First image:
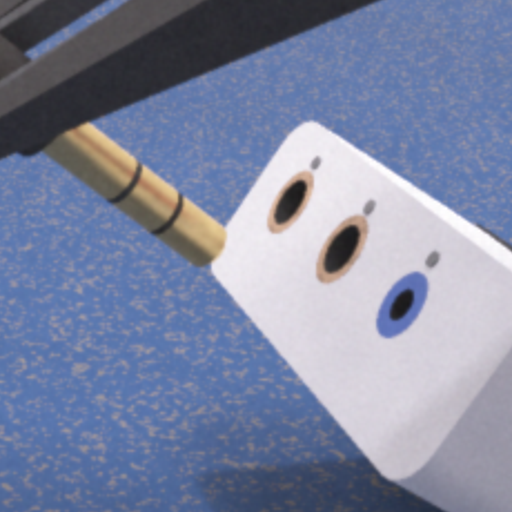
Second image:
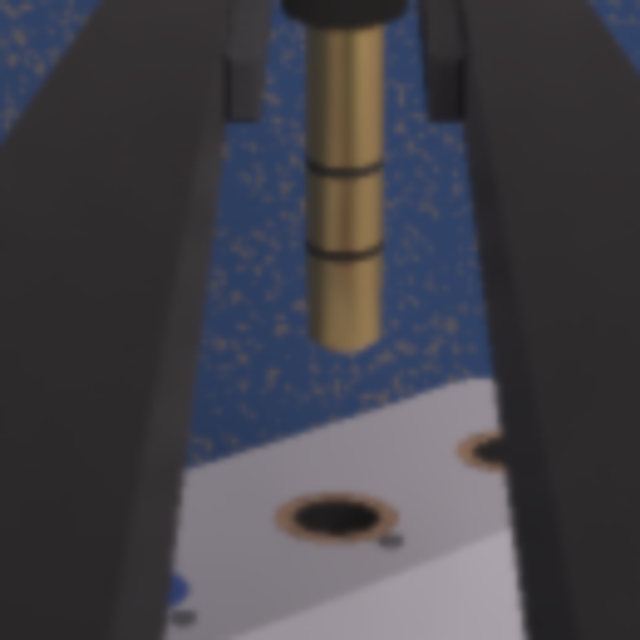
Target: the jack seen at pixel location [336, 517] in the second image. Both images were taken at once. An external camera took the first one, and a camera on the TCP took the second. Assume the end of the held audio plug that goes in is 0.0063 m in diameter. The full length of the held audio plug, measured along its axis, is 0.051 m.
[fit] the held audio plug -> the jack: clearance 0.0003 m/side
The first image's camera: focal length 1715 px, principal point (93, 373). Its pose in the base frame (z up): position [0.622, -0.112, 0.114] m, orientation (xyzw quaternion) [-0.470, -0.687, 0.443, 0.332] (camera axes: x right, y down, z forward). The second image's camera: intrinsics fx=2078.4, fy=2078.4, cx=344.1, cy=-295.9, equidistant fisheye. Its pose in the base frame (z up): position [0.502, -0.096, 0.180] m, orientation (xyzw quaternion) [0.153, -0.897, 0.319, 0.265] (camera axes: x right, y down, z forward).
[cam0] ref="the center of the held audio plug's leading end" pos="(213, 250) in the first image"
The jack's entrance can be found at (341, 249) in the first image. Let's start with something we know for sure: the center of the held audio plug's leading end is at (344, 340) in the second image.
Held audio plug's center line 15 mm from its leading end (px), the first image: (132, 188)
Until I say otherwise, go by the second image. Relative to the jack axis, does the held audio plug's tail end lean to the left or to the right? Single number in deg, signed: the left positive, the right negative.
0
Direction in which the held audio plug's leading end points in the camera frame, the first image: [0.72, 0.48, 0.50]
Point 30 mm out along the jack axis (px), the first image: (153, 131)
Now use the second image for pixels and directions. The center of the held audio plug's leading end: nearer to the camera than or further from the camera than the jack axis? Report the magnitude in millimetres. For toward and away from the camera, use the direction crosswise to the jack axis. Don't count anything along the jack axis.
13.6 mm further
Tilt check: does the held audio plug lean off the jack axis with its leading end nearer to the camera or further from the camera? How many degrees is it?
9° further
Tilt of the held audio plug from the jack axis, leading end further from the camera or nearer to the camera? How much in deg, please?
9° further
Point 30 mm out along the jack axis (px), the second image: (339, 159)
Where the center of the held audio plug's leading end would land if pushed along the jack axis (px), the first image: (274, 286)
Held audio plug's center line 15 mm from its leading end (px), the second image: (344, 180)
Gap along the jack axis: 10.3 mm
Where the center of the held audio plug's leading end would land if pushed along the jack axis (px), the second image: (343, 451)
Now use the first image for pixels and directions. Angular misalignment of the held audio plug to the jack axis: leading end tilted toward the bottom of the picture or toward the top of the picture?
Down
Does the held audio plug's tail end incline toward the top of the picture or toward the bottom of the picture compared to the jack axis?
Up
